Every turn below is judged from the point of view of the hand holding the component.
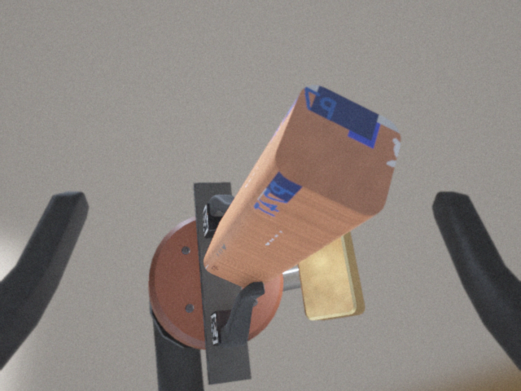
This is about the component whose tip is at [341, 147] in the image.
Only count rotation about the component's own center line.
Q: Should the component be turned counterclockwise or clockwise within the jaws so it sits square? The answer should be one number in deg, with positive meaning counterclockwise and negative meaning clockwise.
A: -28

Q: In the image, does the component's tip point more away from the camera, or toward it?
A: Toward
